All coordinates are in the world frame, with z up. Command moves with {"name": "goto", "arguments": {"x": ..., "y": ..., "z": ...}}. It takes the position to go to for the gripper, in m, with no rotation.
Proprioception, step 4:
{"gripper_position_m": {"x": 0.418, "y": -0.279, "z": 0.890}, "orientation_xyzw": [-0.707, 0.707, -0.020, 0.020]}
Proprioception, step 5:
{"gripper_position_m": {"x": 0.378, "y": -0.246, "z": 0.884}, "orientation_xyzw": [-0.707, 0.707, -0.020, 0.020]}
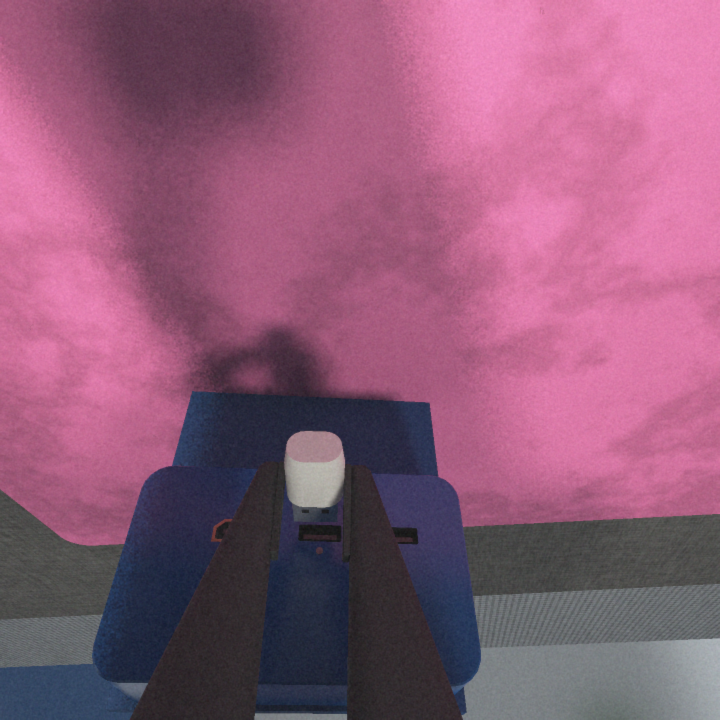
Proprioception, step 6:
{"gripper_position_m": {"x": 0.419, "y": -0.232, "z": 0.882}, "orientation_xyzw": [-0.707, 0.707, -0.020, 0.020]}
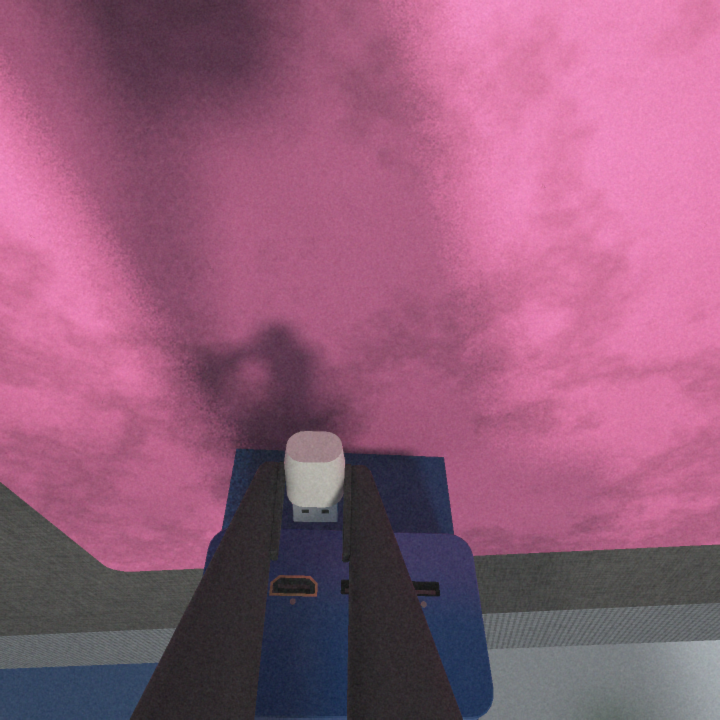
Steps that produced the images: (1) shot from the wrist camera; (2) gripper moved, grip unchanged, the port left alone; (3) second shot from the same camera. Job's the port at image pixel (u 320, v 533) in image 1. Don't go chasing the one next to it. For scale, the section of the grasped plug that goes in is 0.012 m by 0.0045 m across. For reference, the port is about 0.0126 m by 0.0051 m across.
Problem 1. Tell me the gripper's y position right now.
-0.232 m
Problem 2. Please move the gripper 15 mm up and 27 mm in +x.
{"name": "goto", "arguments": {"x": 0.446, "y": -0.232, "z": 0.897}}
